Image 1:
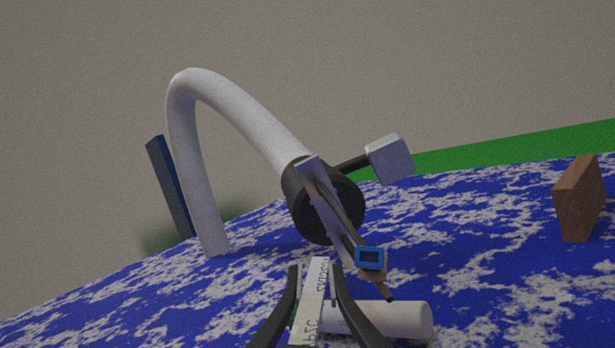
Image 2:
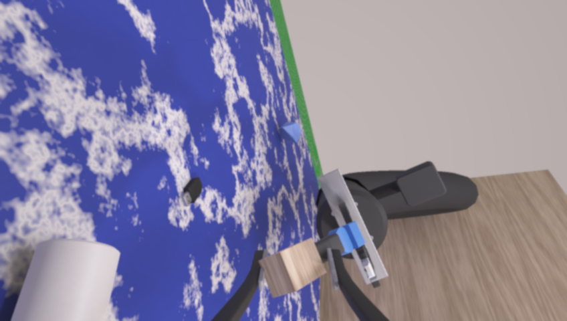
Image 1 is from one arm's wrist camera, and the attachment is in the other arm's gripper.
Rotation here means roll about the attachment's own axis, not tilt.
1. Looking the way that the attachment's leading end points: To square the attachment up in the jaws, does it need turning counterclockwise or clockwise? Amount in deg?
28 degrees clockwise
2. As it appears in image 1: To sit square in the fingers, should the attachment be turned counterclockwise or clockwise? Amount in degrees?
28 degrees counterclockwise
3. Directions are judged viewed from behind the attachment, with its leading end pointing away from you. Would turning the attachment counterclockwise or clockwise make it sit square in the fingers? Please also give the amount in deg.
28 degrees clockwise
